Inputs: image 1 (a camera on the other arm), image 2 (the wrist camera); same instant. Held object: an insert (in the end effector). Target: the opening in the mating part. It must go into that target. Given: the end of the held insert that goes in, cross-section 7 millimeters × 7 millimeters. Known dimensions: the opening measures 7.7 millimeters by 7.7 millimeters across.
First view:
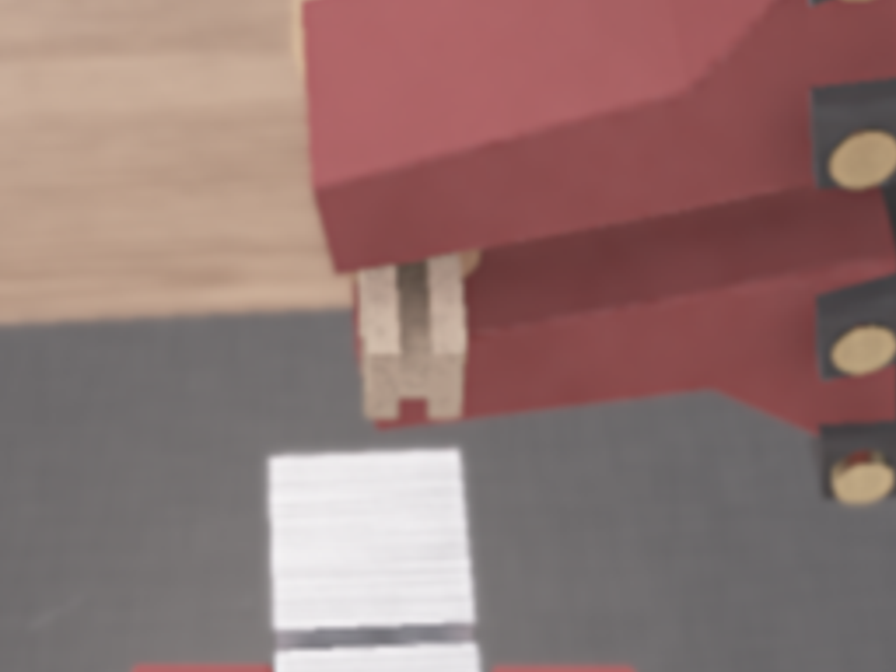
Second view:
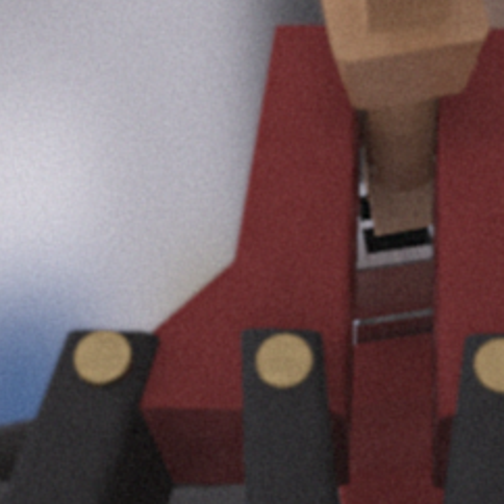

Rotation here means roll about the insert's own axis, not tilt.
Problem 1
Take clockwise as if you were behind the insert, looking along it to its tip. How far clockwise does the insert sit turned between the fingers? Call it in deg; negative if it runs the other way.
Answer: -12

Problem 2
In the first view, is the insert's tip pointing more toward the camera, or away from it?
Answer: toward

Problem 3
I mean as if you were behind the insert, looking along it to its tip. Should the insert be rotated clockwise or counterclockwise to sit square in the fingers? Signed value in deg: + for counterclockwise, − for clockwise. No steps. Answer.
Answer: -12

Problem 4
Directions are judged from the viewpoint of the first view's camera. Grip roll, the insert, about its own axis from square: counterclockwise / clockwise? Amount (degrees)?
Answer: clockwise, 12°

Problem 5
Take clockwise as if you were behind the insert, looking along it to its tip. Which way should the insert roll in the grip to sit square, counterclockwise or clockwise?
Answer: clockwise
